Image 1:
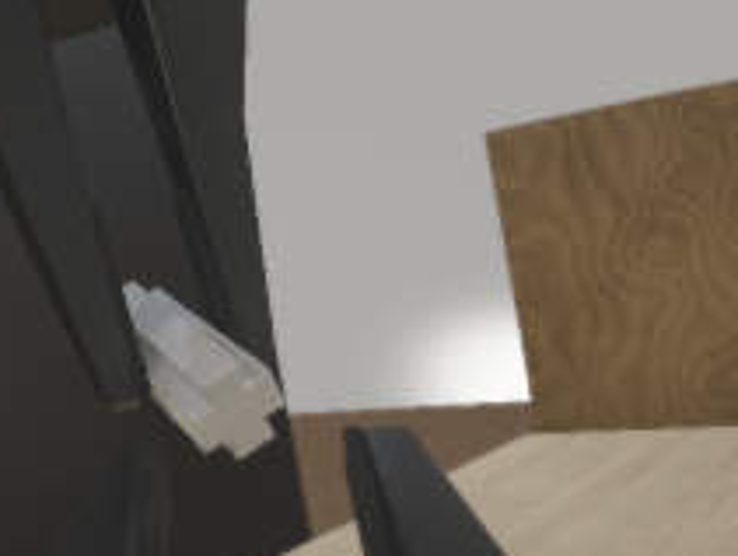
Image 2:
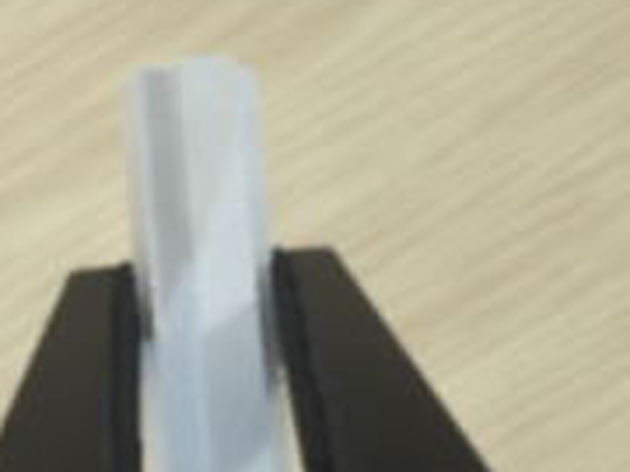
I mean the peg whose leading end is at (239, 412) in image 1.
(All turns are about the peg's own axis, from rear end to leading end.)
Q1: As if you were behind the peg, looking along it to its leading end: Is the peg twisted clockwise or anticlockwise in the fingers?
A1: Clockwise

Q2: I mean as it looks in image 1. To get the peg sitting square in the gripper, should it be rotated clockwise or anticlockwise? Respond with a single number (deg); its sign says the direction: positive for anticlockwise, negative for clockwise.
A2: -20

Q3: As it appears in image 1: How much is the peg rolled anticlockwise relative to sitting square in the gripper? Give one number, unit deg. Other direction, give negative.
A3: 20

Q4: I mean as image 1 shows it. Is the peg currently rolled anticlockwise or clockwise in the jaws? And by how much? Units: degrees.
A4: 20° anticlockwise
